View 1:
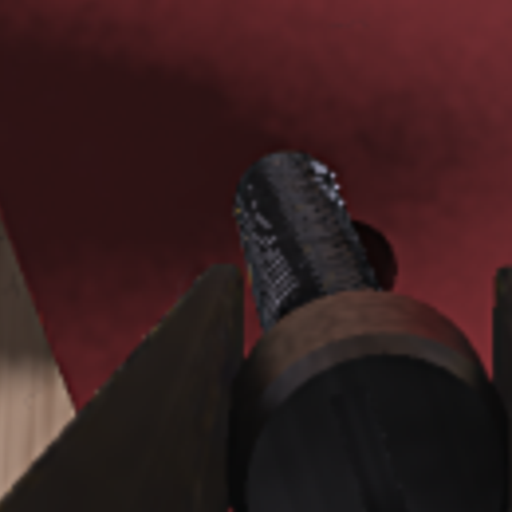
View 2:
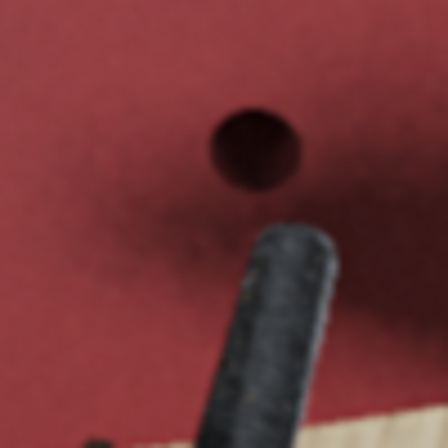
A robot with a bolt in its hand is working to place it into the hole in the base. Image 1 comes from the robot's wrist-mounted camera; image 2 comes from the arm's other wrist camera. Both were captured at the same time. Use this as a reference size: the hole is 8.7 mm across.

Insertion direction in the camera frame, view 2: [0.13, -0.40, 0.91]

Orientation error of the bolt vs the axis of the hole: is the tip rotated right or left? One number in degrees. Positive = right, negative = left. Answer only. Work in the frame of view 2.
5
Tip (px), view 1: [284, 200]
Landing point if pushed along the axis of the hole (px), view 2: [296, 231]
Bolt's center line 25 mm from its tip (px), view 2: [246, 438]
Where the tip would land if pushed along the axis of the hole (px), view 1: [283, 176]
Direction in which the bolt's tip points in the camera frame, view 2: [0.21, -0.46, 0.86]
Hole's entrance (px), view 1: [342, 271]

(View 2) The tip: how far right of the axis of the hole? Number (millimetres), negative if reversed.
4.8
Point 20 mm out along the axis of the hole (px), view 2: [234, 263]
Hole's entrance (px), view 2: [255, 150]
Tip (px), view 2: [293, 256]

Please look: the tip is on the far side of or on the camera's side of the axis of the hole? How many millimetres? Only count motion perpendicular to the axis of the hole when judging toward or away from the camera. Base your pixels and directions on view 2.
Far side, 7.9 mm

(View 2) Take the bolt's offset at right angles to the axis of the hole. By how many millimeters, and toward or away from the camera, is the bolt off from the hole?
7.9 mm away from the camera.

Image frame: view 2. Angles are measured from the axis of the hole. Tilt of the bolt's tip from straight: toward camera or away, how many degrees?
Toward, 4°

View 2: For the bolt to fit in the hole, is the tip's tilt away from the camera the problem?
No
